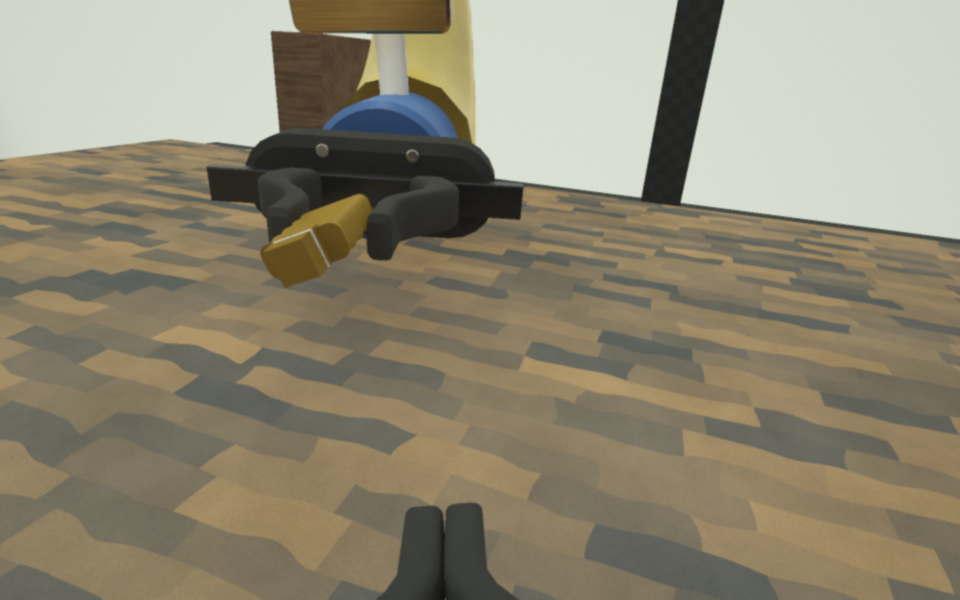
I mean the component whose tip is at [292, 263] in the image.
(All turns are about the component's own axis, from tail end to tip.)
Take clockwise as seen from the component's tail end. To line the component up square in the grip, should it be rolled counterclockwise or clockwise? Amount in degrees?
Counterclockwise, 23 degrees

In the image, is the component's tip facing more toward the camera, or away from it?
Toward

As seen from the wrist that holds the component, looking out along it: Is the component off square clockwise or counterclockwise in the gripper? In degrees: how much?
Clockwise, 23 degrees
